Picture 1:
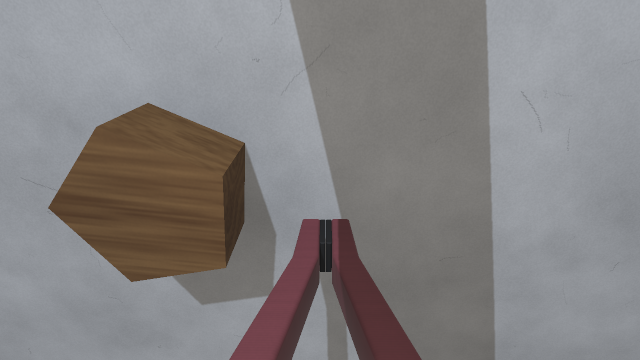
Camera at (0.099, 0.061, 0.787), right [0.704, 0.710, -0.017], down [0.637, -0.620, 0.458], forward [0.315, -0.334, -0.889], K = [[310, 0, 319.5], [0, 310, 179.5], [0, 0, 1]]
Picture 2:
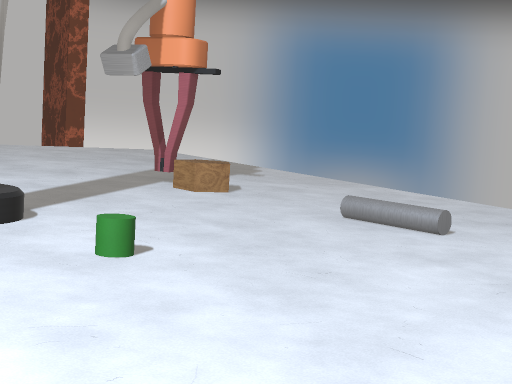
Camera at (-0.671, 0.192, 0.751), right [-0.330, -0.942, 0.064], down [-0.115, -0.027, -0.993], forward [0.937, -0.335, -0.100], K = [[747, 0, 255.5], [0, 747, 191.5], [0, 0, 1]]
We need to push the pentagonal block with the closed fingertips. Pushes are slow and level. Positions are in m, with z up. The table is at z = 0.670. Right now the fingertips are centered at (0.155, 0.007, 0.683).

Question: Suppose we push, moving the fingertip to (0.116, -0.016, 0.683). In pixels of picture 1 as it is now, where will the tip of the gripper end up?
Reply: (217, 208)

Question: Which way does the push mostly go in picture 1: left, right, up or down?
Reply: left

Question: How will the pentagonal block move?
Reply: It slides along with almost no turn.

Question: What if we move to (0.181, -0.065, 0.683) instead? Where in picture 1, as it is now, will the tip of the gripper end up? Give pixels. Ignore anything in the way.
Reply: (262, 341)

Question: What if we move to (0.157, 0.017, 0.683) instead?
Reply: (347, 221)
